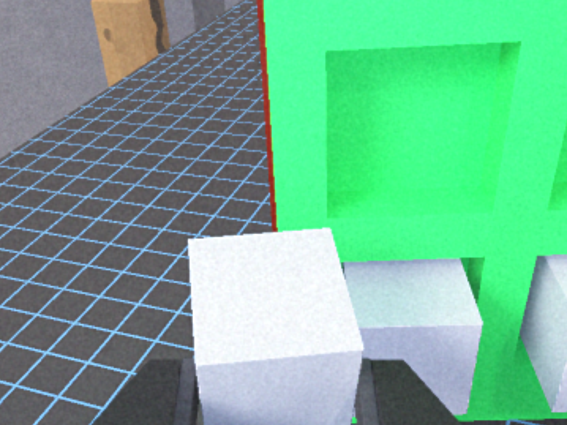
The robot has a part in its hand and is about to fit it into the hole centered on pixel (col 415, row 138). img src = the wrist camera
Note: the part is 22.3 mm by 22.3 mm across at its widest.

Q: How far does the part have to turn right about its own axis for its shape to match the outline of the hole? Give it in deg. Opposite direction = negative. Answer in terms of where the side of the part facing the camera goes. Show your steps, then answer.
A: Across its leading end, its midline runs from [194, 289] to [325, 277]
Matched to the hole, that would run from [194, 291] to [325, 275]
So it's rolled about 3° right
Answer: -3
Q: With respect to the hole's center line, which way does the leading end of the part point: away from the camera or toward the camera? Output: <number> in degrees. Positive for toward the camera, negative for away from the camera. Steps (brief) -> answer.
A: Leading end at [260, 283]
20 mm back along its center line: [275, 378]
If it were straight, that would be at [255, 364]
The difference has a component of 17.9 px away from the camera
At about 5.04 px/mm, that's 17.9 / 5.04 = 3.6 mm
Its tail end leans asin(3.6 / 20) = 10° that way, so its leading end points toward the camera
Answer: 10
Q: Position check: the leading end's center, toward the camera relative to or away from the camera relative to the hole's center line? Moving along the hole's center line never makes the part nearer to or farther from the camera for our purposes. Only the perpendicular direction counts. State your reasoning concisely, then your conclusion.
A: Leading end at [260, 283], hole at [415, 138]
Gap along the axis ≈ 11.7 mm
Pushed straight in, it lands at [262, 246]
Its miss has a component of 88.6 px away from the camera
Scale that way ≈ 5.16 px/mm
Offset = 88.6 / 5.16 = 17.2 mm
Answer: Away
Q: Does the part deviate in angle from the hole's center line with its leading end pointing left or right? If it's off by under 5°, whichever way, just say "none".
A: Left
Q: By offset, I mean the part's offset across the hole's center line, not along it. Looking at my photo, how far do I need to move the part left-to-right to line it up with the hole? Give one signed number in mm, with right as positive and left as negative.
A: +27.8 mm
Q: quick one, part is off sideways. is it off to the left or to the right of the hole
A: to the left
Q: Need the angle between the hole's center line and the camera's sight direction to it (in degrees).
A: 26
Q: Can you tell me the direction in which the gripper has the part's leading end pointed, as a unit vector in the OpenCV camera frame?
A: [-0.13, -0.73, 0.67]
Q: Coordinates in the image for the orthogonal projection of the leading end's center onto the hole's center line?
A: [426, 170]
